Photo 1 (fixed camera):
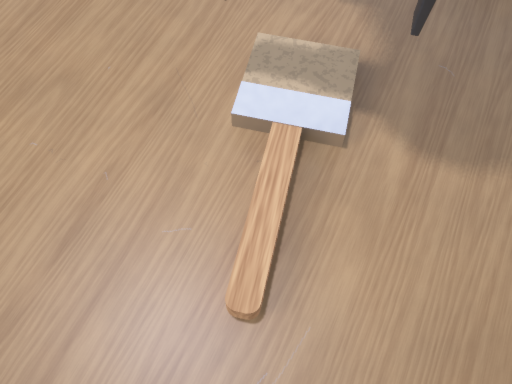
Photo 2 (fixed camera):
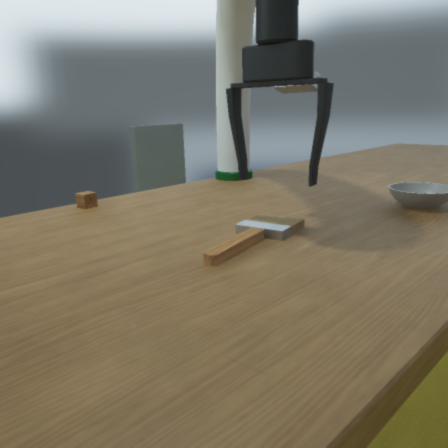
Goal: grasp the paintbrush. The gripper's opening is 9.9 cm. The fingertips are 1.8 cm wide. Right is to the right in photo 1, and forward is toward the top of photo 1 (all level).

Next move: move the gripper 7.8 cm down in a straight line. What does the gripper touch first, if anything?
The table
